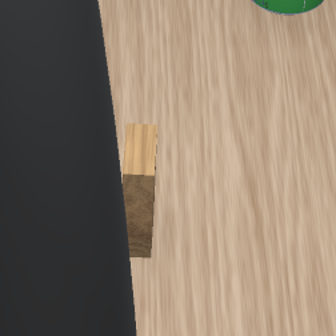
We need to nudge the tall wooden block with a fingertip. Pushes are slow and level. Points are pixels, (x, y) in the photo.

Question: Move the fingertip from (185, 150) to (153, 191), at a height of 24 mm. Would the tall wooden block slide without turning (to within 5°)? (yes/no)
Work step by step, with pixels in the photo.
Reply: In the photo, it goes mostly down.
The center of mass is at (139, 192). Projected to the push's height, it's at (138, 209).
The push's line passes through the center of mass.
Pushing down, through the center of mass, slides it with almost no turn.
Answer: yes
